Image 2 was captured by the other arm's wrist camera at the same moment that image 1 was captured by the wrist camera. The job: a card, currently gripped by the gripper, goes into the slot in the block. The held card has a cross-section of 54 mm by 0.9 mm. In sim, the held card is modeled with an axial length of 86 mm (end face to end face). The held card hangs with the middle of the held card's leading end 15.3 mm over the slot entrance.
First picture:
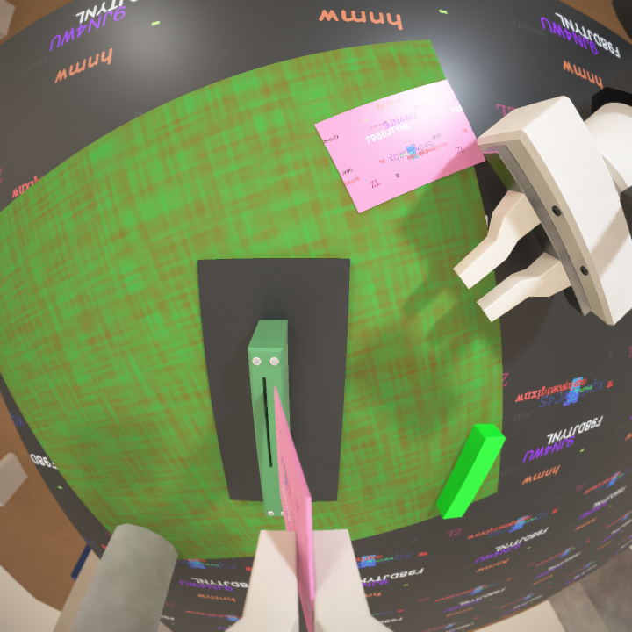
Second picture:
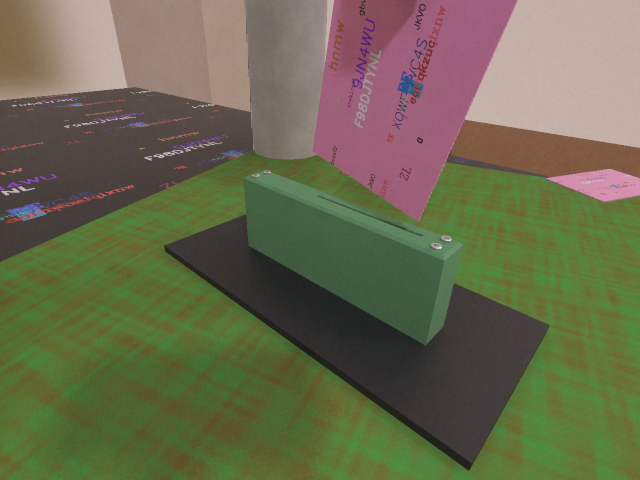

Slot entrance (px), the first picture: (267,427)
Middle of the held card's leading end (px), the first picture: (277,445)
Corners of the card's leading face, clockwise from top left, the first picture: (274,389), (276,389), (282,493), (280,494)
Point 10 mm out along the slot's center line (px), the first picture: (265,440)
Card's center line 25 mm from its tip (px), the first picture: (283,471)
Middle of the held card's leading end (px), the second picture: (361,183)
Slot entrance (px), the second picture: (364,213)
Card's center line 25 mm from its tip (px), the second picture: (377,127)
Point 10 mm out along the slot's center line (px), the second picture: (366,191)
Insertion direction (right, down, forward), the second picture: [-0.03, 0.87, 0.49]
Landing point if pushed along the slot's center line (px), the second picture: (358,218)
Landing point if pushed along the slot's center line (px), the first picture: (279,425)
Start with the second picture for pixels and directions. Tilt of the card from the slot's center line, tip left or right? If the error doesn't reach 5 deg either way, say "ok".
Left
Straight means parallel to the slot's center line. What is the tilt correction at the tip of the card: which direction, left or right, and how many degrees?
Right, 8.4°
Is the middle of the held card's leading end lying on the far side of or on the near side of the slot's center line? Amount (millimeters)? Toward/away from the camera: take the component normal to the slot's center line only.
5.8 mm to the near side
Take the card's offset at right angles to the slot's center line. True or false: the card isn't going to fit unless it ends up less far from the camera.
False
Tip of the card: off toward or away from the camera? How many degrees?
Away, 16.0°
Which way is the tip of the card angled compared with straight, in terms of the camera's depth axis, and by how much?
Away from the camera, 16.0°
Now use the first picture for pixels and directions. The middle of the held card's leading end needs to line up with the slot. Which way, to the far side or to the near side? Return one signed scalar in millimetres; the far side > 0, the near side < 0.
2.3
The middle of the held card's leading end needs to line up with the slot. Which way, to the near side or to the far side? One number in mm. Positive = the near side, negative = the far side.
-2.3
